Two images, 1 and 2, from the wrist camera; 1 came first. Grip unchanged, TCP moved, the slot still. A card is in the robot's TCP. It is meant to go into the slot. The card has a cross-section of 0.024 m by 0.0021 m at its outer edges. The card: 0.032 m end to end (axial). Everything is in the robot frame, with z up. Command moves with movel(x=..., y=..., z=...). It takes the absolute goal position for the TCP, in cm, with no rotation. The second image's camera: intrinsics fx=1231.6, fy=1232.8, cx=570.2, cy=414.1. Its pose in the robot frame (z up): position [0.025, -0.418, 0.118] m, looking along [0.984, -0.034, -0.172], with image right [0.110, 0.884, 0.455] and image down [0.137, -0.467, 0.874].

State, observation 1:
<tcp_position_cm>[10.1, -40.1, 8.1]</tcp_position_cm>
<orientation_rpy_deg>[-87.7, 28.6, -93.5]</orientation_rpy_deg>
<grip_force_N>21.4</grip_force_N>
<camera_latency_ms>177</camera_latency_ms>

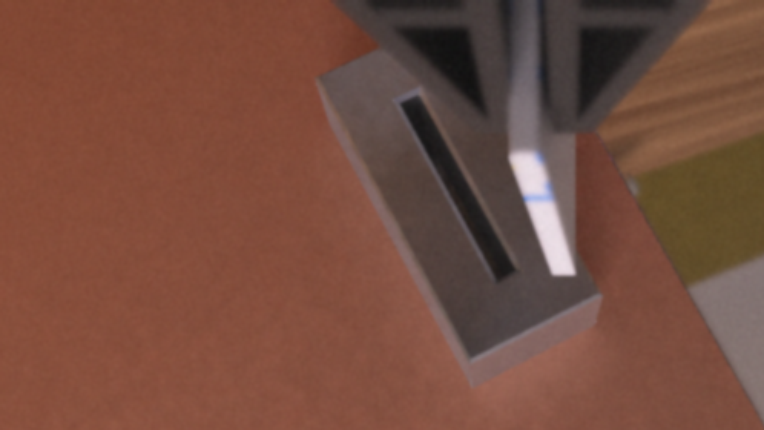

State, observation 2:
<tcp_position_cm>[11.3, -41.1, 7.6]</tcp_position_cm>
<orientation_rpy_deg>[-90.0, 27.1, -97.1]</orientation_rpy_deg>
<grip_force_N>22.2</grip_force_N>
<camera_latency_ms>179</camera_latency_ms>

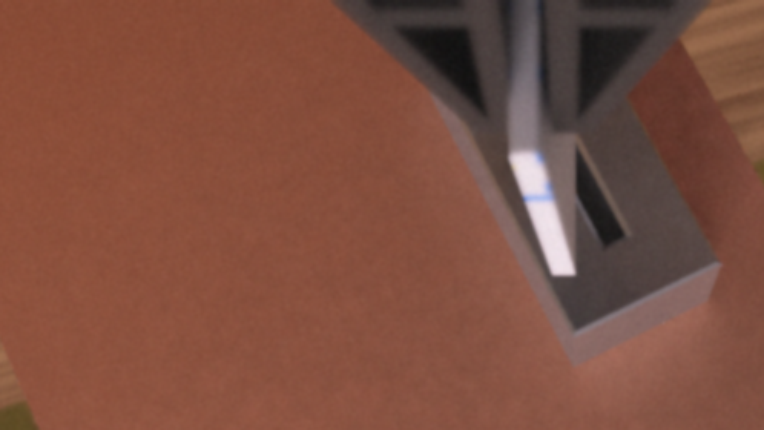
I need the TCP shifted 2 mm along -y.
movel(x=11.3, y=-41.3, z=7.6)

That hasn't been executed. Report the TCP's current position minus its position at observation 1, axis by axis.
[1.2, -1.0, -0.5]

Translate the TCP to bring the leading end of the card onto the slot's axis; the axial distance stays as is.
movel(x=11.3, y=-40.8, z=7.0)
